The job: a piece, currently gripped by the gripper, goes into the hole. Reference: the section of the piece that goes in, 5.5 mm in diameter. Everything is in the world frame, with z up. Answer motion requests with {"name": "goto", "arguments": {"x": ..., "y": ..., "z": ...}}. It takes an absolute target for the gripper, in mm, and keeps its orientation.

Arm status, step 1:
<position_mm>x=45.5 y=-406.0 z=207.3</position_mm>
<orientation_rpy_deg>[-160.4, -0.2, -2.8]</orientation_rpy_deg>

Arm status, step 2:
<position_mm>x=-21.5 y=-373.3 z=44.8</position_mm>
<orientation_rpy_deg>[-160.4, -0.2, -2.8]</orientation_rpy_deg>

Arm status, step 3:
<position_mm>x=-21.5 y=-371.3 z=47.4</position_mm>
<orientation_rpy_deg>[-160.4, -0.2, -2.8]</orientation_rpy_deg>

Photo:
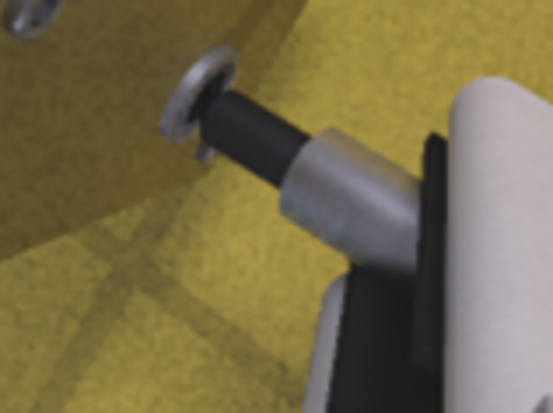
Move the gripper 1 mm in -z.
{"name": "goto", "arguments": {"x": -21.5, "y": -371.3, "z": 46.4}}
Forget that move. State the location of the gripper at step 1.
x=45.5 y=-406.0 z=207.3
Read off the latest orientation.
[-160.4, -0.2, -2.8]
